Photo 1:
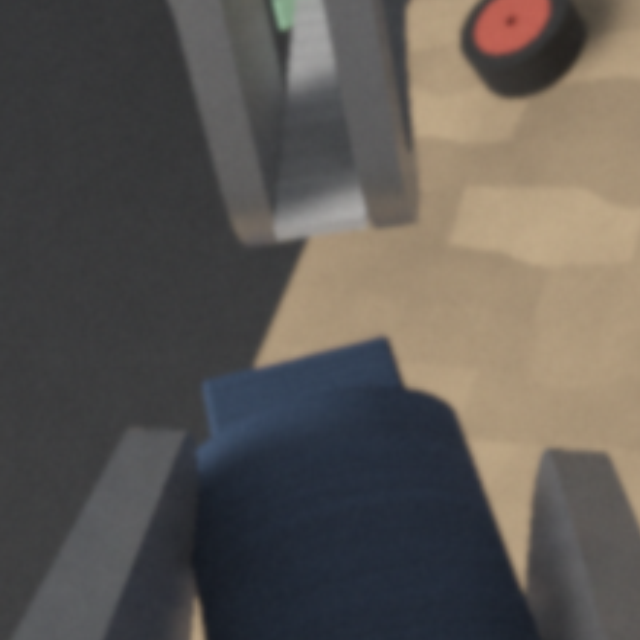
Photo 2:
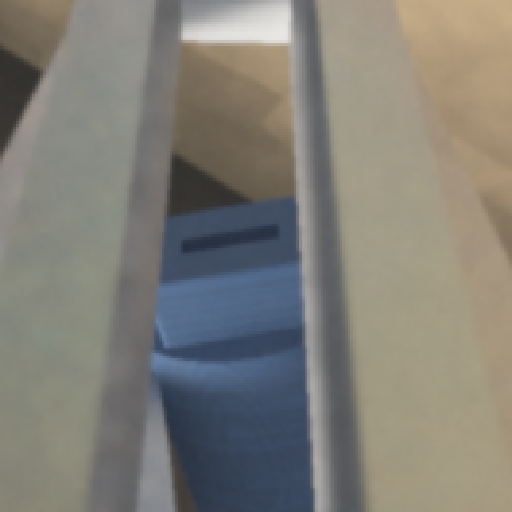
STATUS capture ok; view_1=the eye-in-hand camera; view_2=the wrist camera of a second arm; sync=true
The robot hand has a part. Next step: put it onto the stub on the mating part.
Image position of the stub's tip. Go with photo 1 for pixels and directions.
(321, 228)
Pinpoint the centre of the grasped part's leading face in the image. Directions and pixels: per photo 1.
(304, 393)
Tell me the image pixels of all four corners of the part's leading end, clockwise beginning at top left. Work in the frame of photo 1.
(201, 379), (388, 332), (402, 405), (223, 451)
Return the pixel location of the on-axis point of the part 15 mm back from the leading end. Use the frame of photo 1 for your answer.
(332, 499)
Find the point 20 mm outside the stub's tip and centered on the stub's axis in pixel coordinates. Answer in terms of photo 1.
(313, 355)
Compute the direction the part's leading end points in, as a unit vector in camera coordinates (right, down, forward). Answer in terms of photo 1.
[-0.20, -0.64, 0.74]
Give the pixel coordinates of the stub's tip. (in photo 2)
(235, 36)
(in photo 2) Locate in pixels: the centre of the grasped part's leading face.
(229, 238)
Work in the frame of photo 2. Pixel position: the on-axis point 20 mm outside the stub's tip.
(232, 182)
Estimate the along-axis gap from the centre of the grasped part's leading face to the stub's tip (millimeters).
26.7
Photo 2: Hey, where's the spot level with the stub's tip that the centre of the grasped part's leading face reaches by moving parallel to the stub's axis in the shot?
(232, 46)
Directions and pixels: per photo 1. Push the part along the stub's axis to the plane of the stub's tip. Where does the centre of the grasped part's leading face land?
(315, 218)
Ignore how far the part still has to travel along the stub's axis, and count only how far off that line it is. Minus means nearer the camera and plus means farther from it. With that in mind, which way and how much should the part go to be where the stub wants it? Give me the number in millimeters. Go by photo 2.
+1.5 mm
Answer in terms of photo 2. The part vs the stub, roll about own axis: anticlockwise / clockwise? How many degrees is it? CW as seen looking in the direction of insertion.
2 degrees clockwise
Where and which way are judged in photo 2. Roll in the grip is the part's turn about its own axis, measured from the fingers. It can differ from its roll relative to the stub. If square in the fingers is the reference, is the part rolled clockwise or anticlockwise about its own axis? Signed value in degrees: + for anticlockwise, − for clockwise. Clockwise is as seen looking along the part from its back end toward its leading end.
+11
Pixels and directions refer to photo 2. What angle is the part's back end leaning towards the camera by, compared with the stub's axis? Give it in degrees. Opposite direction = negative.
+3
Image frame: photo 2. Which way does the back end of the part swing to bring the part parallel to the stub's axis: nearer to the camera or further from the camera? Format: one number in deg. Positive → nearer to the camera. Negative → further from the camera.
-3
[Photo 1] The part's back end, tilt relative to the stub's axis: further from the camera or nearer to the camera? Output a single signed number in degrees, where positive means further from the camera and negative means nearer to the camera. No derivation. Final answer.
-6
